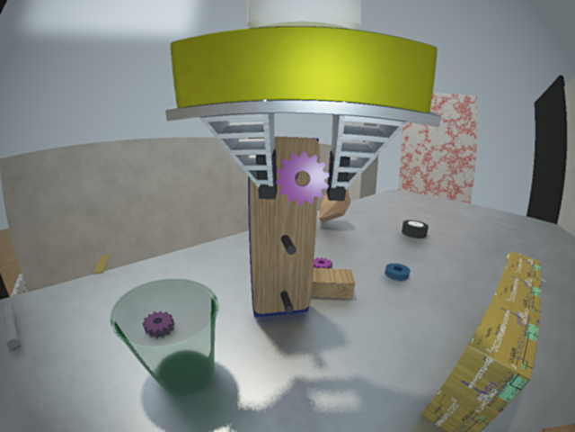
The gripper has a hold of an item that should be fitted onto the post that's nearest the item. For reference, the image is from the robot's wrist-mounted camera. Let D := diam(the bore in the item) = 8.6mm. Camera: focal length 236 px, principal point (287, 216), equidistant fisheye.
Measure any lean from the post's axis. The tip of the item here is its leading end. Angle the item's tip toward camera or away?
toward
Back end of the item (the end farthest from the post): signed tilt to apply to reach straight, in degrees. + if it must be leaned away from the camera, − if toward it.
16°
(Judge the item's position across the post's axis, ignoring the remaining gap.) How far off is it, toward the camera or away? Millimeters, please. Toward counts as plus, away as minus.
-1.9 mm
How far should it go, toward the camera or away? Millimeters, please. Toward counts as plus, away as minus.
+1.9 mm
